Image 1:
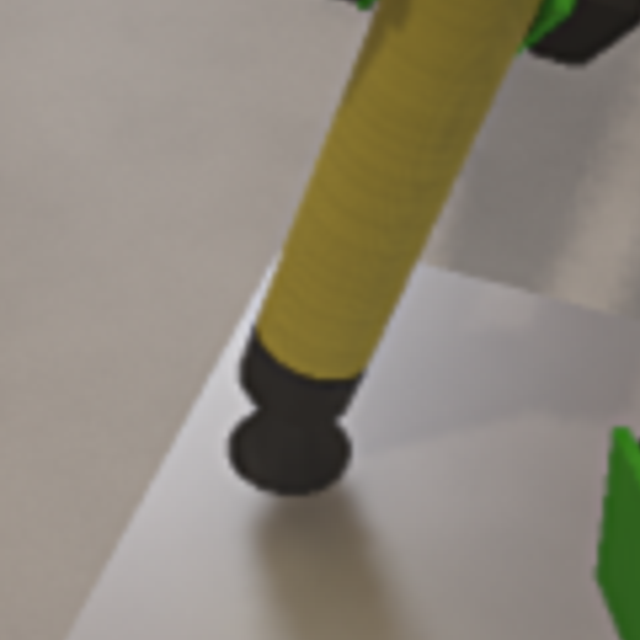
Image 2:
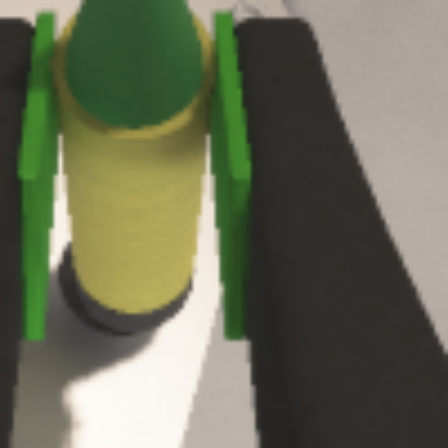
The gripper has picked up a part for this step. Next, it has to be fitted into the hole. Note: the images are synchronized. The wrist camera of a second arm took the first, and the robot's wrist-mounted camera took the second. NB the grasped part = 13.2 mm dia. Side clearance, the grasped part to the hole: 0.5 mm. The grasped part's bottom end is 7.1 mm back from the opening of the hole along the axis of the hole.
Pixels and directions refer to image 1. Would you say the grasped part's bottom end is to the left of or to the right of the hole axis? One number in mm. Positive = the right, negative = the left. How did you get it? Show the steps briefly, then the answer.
Lower end at (291, 389), hole at (289, 449)
Gap along the axis ≈ 7.1 mm
Pushed straight in, it lands at (289, 433)
Its miss has a component of 1.2 px to the left
Scale that way ≈ 8.87 px/mm
Offset = 1.2 / 8.87 = 0.1 mm
So: -0.1
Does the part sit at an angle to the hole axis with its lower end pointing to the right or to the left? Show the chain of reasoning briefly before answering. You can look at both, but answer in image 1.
Lower end at (291, 389)
30 mm back along its center line: (381, 179)
If it were straight, that would be at (305, 171)
The difference has a component of 76.8 px to the right
At about 10.33 px/mm, that's 76.8 / 10.33 = 7.4 mm
Its top leans asin(7.4 / 30) = 14° that way, so its lower end points to the left
So: Left
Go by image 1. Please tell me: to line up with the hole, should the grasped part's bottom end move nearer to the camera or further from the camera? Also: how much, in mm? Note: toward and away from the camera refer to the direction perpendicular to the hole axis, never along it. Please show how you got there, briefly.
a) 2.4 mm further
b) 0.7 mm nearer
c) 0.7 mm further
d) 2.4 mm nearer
Image 1: lower end at (291, 389), hole at (289, 449)
Image 2: lower end at (134, 277), hole at (117, 276)
Let g be the gap along the axis, d the offset away from image 1's camera, and s the offset to the right in image 1
s ≈ -0.1 mm
In image 1 it looks 6.6 mm out along the axis: 0.68 g + 0.74 d = 6.6
In image 2 it looks 1.1 mm out along the axis: 0.39 g - 0.73 d - 0.56 s = 1.1
Solving: g = 7.1 mm, d = 2.4 mm
So: d
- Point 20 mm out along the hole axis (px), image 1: (297, 318)
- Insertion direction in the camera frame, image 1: [-0.01, 0.63, 0.78]
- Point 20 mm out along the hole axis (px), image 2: (162, 219)
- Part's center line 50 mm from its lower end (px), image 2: (134, 105)
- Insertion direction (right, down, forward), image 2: [-0.25, 0.38, 0.89]
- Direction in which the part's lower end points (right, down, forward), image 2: [0.00, 0.37, 0.93]
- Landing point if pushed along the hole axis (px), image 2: (119, 296)
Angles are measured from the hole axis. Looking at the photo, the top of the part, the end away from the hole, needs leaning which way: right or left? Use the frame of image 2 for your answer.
right
